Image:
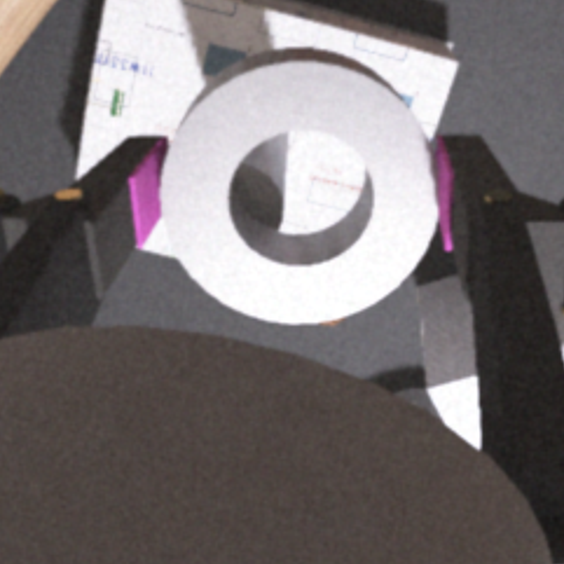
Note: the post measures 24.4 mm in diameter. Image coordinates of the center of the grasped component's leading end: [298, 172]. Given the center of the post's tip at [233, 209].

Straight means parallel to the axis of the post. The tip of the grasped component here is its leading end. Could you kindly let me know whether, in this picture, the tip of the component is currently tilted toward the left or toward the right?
The tip is tilted toward the left.

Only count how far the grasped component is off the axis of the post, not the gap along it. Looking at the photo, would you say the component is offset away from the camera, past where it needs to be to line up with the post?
No

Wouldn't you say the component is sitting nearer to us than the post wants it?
Yes

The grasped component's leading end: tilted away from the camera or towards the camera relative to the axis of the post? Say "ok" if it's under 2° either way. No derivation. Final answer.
away

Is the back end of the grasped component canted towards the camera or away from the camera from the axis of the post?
towards
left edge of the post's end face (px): [183, 203]
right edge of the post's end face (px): [284, 215]
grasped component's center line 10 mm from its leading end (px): [300, 188]
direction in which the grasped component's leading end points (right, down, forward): [-0.13, -0.34, 0.93]
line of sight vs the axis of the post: 27°
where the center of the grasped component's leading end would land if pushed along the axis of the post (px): [298, 168]
